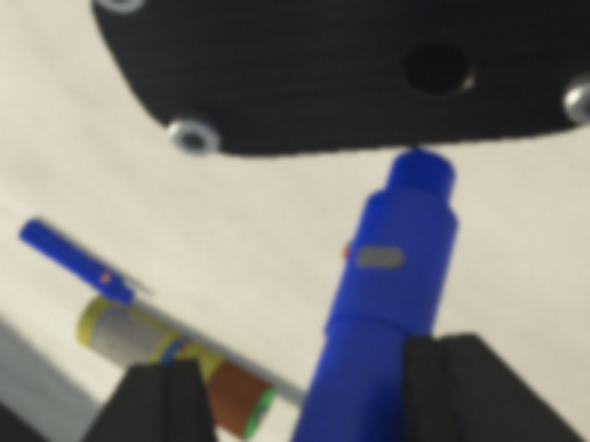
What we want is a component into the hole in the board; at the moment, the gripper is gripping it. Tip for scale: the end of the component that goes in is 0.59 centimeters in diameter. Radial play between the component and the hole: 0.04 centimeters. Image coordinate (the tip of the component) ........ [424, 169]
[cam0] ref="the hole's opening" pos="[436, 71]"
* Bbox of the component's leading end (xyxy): [391, 147, 457, 190]
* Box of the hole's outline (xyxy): [401, 44, 472, 96]
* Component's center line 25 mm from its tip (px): [352, 422]
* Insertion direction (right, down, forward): [0.21, -0.78, 0.60]
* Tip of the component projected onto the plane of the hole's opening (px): [432, 80]
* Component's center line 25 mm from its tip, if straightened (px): [399, 426]
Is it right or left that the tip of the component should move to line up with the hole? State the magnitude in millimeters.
0 mm
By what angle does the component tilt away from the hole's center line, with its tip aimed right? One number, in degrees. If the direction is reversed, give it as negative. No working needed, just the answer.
8
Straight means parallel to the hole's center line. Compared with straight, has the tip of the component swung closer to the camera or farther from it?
closer
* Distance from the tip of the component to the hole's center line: 1 mm
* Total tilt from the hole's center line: 8°
